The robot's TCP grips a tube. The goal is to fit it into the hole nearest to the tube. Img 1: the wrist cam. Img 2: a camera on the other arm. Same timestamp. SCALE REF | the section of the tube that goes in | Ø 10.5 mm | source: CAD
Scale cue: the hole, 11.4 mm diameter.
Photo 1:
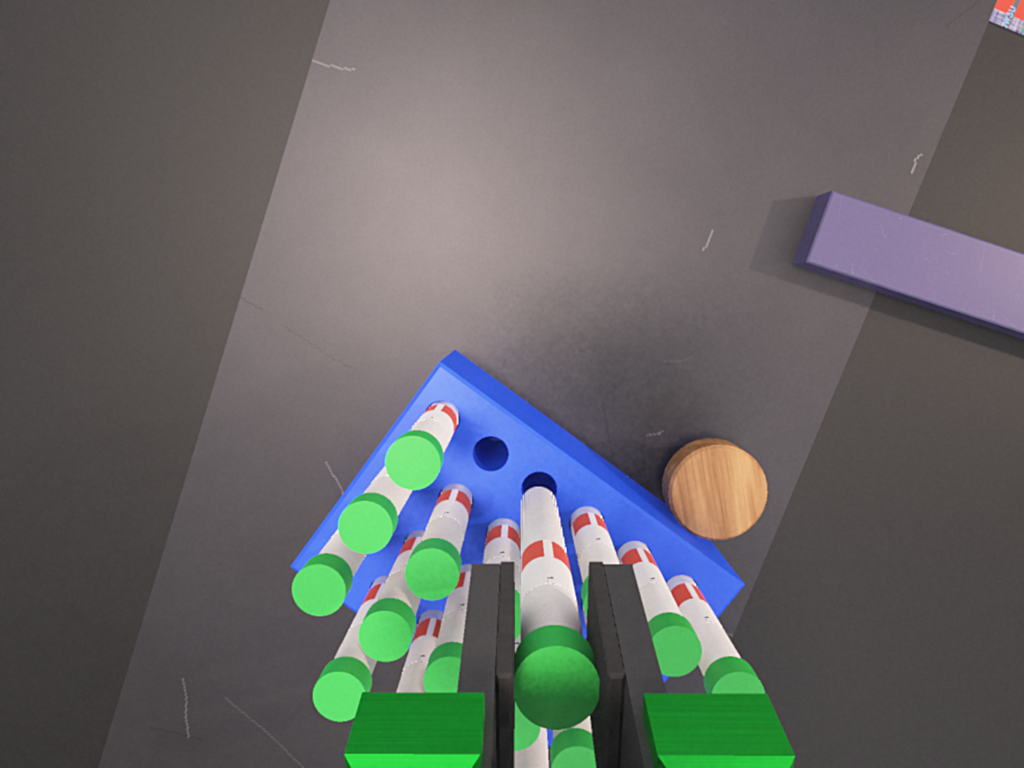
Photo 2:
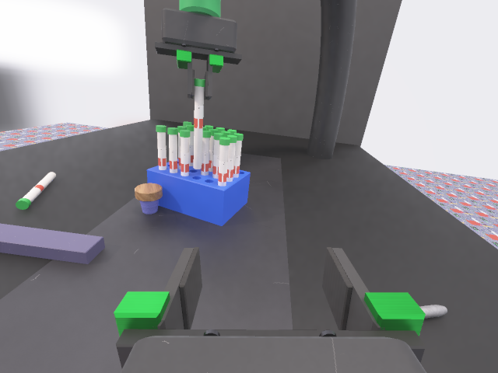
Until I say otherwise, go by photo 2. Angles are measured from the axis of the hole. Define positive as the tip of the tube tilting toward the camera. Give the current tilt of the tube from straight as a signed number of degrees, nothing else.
-3
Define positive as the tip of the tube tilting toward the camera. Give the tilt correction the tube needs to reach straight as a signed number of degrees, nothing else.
3
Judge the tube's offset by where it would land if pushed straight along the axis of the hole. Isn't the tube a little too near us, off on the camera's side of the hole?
No
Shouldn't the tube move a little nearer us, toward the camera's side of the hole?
Yes
